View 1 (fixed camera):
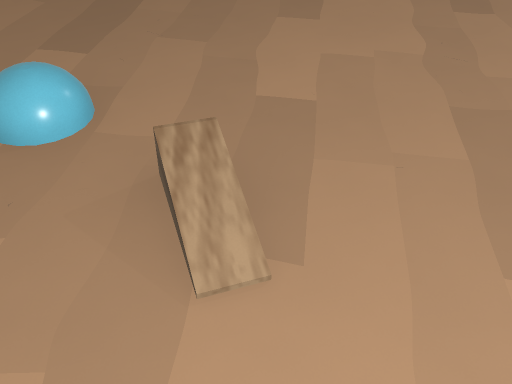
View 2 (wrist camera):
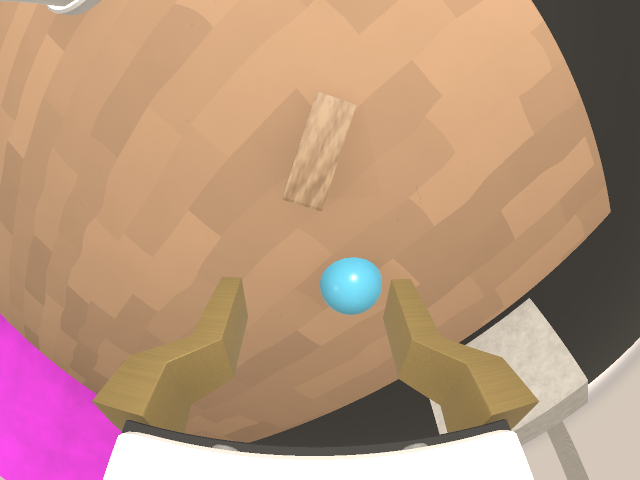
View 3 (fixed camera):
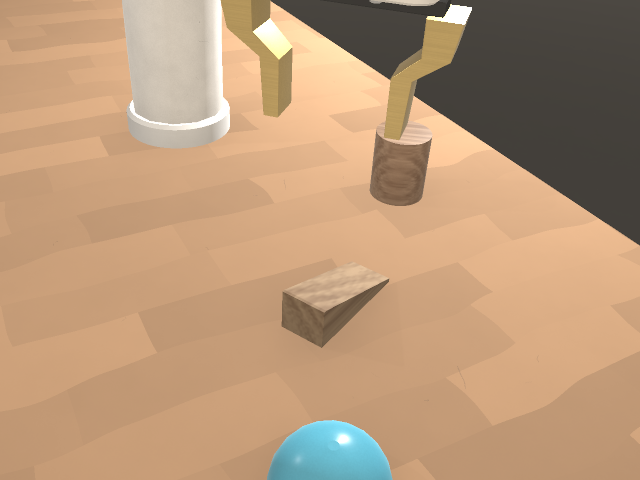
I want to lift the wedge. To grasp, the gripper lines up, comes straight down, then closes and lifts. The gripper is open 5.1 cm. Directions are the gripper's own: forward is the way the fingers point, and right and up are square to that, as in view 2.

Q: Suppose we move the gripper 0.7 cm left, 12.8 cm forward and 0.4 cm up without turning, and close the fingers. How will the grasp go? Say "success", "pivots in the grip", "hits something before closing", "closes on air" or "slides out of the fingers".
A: success

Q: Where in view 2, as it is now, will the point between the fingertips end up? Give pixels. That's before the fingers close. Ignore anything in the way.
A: (306, 178)

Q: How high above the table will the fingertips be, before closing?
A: 0.8 cm
